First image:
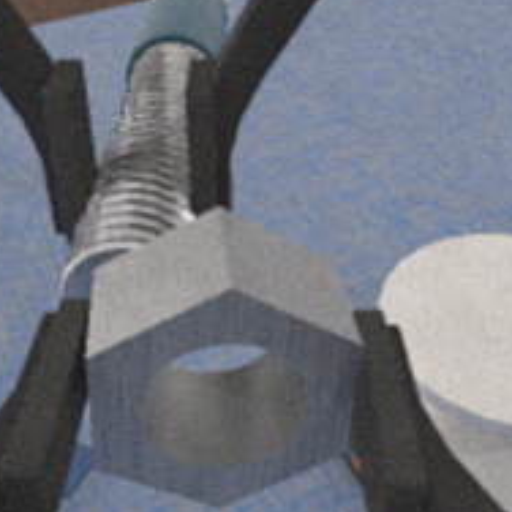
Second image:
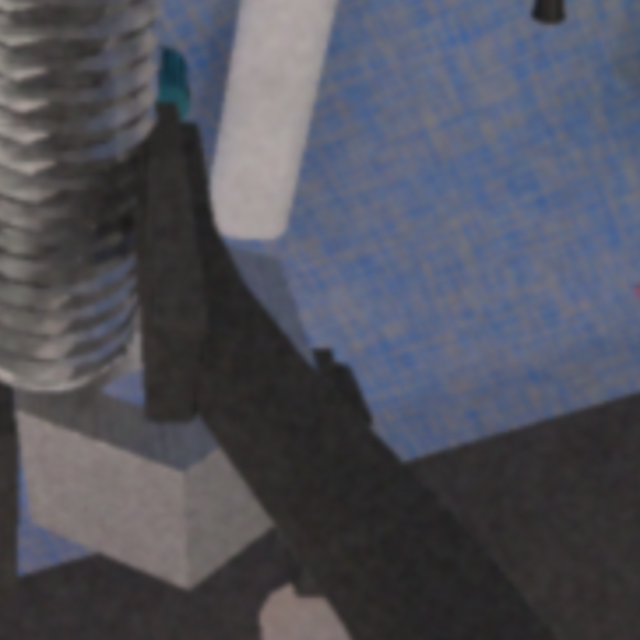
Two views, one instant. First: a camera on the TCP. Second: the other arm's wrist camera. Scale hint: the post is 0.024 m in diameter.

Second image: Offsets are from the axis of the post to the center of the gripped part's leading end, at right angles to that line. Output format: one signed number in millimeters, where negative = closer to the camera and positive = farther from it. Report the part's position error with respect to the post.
2.8

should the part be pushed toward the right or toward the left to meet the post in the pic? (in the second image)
toward the left

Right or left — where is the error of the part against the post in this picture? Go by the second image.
Right

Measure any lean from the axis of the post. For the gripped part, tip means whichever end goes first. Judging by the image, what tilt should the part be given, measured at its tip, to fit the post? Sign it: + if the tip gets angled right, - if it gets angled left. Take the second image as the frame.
7°

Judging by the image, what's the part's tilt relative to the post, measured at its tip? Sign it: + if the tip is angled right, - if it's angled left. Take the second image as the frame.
-7°

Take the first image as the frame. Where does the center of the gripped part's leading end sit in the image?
(214, 317)

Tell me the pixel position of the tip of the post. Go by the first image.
(127, 300)

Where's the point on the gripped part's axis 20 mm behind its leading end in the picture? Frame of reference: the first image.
(225, 407)

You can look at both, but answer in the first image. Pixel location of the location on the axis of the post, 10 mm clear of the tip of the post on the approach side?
(118, 341)

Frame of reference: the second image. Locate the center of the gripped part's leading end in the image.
(158, 328)

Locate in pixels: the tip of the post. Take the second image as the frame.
(47, 322)

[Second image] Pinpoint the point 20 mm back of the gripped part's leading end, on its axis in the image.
(164, 433)

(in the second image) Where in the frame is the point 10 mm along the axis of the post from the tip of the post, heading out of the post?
(45, 377)

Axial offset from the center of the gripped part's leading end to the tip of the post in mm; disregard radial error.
2.4 mm

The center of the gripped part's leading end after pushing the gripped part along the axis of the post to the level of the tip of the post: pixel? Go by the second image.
(159, 315)

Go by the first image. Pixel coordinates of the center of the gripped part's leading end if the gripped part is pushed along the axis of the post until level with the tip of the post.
(215, 308)
